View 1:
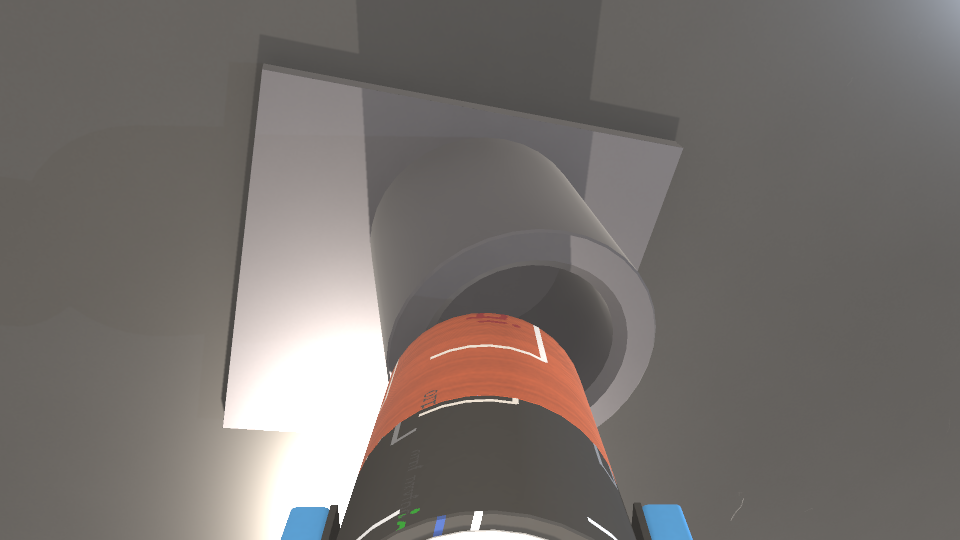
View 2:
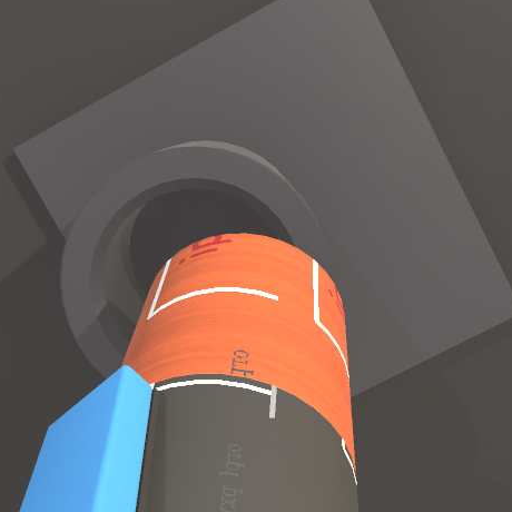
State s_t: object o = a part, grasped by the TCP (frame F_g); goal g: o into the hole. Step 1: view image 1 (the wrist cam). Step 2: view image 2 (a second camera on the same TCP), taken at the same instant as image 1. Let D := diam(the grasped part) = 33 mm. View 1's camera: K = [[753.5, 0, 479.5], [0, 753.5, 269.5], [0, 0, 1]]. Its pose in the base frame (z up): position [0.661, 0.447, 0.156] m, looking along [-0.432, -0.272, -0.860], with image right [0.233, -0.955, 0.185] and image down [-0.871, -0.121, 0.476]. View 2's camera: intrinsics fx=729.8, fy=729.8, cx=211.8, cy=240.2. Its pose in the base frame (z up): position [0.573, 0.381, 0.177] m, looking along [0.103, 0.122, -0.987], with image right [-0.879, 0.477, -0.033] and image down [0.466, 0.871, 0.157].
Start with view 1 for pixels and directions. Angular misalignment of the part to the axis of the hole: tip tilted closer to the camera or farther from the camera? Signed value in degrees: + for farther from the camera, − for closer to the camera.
19
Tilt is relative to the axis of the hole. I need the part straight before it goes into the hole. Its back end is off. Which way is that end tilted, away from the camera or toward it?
Toward the camera.
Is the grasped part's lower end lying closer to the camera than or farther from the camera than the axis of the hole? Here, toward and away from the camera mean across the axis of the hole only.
farther
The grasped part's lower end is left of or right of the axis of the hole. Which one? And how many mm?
left, 9.5 mm
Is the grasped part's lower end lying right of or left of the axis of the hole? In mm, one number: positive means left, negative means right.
9.5
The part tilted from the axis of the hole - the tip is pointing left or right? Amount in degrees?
right, 5°
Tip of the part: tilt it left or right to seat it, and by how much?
Left by 5°
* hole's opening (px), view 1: (525, 354)
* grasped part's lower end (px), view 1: (484, 407)
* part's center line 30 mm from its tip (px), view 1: (485, 500)
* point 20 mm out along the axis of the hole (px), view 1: (556, 429)
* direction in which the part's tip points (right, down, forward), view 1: [0.00, -0.22, 0.98]
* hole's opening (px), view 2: (195, 284)
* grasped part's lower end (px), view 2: (244, 320)
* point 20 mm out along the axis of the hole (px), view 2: (187, 312)
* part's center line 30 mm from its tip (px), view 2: (225, 448)
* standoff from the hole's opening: 8.5 mm
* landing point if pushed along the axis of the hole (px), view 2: (243, 307)
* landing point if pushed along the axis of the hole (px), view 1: (475, 377)
